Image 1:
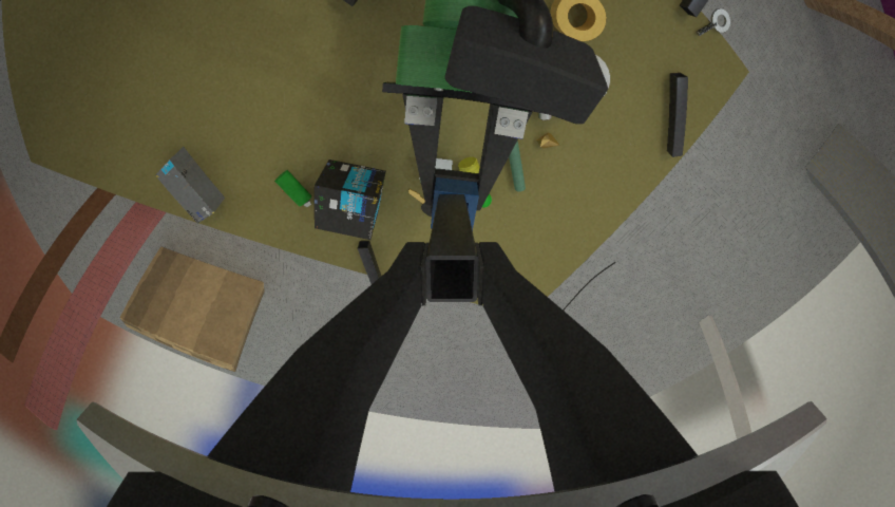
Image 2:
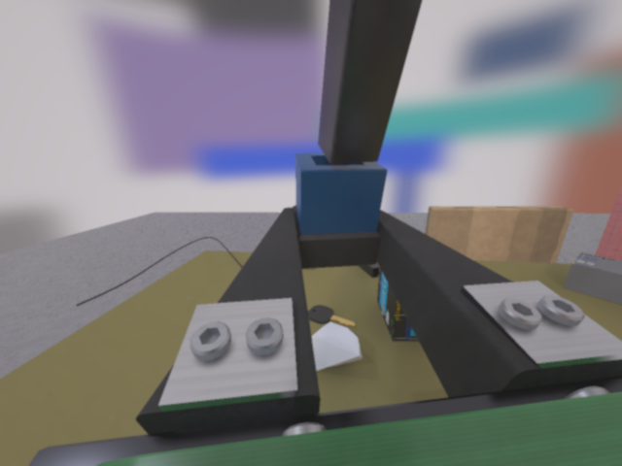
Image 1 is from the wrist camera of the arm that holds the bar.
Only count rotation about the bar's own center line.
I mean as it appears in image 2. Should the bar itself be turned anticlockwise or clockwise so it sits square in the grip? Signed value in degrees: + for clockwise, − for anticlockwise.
0.0
